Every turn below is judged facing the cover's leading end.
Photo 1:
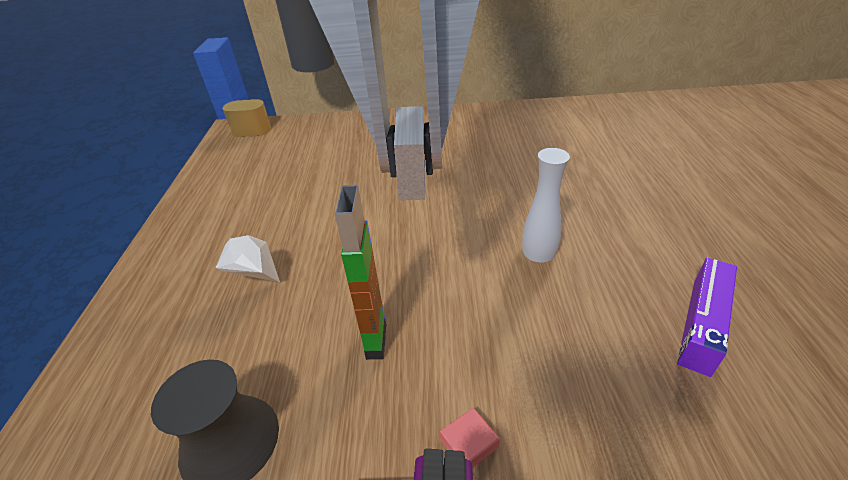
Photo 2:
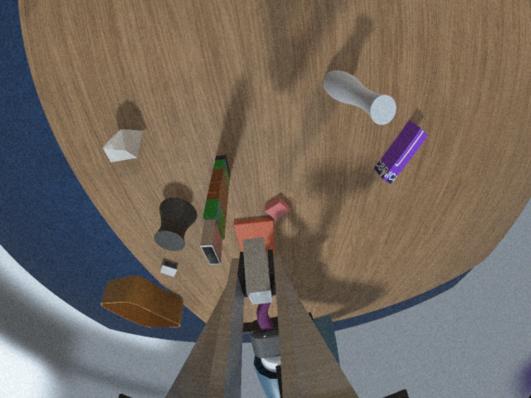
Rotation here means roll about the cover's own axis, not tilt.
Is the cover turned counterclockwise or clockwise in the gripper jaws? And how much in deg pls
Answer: 0 deg
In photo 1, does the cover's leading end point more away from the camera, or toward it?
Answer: Away
